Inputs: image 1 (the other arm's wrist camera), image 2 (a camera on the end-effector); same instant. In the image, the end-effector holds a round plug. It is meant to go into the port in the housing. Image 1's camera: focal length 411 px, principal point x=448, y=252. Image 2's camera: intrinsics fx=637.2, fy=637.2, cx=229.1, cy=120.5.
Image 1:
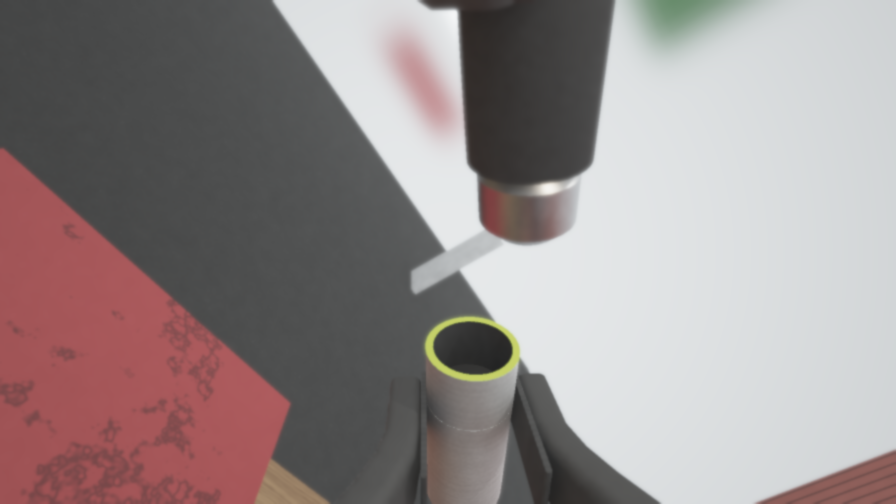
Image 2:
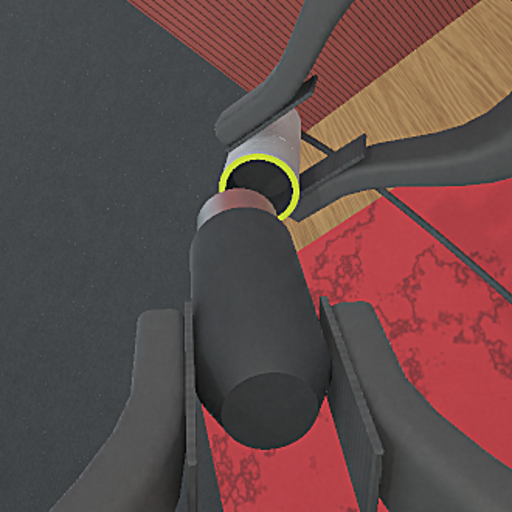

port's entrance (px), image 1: x=472, y=345
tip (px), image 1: x=526, y=226
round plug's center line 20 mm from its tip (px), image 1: x=529, y=119
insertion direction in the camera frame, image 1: [-0.03, 0.88, 0.47]
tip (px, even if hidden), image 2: x=236, y=219
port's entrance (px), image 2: x=258, y=190
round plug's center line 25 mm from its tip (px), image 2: x=248, y=286
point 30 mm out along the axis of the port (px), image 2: x=248, y=249
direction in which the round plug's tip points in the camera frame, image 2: [-0.07, -0.34, 0.94]
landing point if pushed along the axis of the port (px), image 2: x=249, y=162
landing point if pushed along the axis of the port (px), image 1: x=509, y=355

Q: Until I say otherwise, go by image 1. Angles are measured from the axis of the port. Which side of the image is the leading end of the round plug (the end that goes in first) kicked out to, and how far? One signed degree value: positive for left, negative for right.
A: -5°

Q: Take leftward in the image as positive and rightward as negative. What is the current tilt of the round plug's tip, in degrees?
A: -5°

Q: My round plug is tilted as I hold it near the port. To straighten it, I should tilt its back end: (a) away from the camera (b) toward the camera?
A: a

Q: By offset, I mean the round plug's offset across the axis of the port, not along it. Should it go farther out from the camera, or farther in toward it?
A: Farther out from the camera, 1.5 mm.
